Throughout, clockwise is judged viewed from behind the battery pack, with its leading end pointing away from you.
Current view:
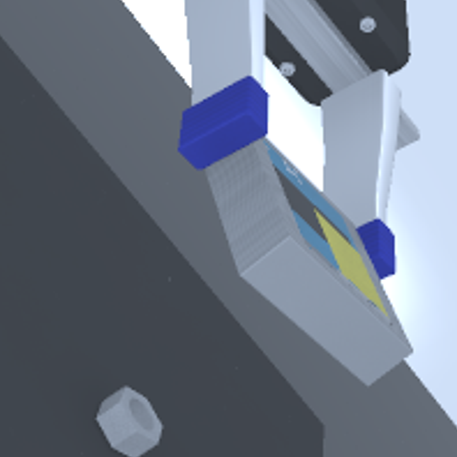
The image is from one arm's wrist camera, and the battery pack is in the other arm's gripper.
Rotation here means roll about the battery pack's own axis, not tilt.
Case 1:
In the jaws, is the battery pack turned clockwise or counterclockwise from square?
clockwise
